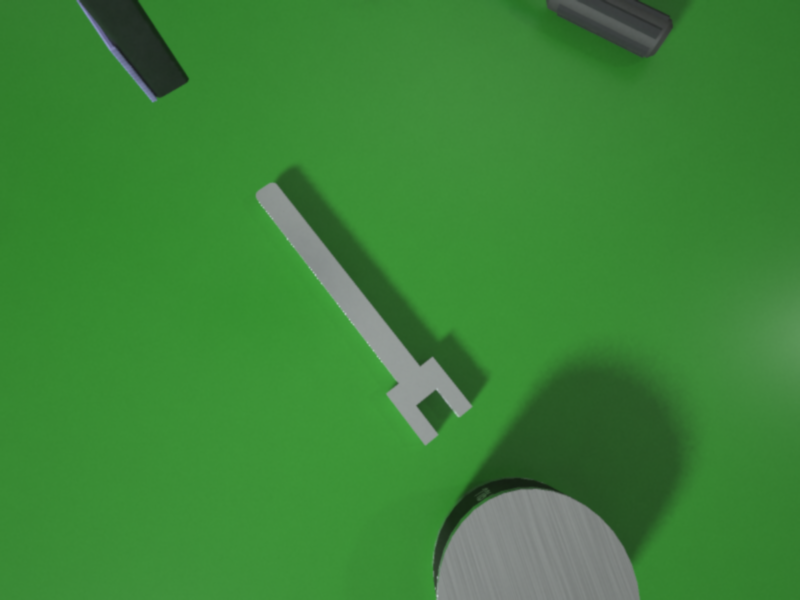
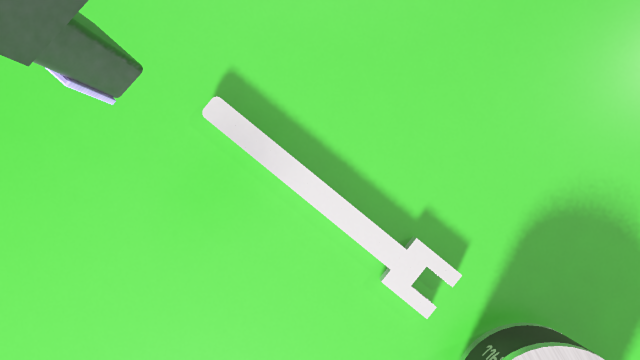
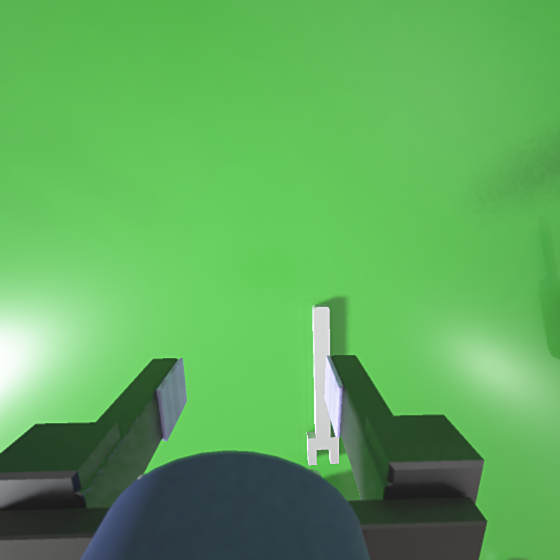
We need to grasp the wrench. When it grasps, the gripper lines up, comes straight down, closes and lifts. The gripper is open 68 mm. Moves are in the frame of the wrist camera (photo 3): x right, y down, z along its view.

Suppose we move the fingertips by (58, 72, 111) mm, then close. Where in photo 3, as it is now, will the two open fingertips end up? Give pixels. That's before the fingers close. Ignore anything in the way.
(292, 409) and (365, 408)

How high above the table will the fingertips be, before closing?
18 mm

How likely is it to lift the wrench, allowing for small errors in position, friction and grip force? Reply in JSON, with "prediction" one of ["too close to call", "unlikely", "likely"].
{"prediction": "unlikely"}
